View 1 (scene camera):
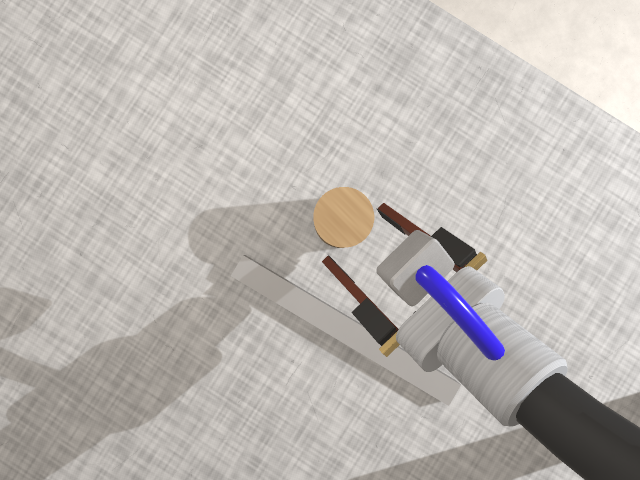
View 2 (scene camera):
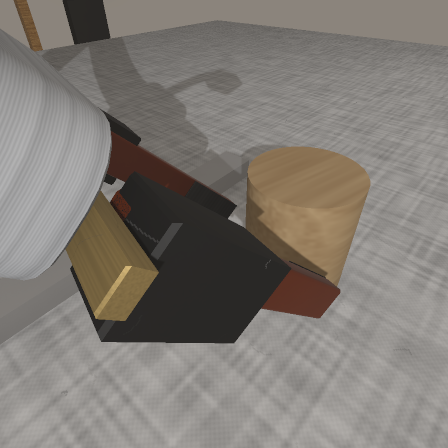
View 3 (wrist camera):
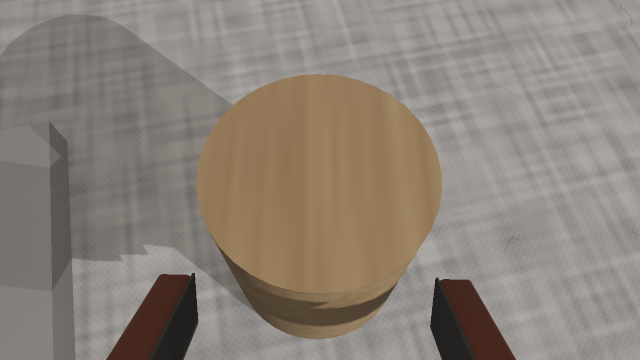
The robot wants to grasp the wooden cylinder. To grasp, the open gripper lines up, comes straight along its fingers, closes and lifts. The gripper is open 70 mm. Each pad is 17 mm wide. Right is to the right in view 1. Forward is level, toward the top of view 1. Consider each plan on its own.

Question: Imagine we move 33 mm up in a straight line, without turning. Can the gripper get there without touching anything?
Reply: Yes.

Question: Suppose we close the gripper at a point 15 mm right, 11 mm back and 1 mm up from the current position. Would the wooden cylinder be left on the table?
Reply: Yes

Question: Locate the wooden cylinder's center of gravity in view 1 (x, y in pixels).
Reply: (341, 219)

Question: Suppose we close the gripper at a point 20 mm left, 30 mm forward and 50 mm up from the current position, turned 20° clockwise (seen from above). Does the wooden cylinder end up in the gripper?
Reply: No.

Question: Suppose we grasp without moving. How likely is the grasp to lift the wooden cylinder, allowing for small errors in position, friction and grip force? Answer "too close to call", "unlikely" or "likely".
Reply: unlikely

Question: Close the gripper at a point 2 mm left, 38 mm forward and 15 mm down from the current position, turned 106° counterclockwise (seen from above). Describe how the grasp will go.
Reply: It slips out as the fingers close.

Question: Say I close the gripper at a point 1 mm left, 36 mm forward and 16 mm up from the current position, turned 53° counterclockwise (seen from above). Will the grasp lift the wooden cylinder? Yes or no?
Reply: No

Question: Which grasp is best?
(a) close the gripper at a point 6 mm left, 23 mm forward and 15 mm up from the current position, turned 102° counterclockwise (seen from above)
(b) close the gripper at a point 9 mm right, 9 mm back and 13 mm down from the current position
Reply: (a)

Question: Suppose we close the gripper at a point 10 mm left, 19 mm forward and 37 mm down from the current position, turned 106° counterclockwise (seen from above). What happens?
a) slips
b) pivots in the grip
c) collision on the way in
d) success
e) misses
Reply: c

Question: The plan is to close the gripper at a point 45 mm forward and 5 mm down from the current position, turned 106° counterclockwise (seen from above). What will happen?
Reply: A finger catches its edge, and pushes it aside.
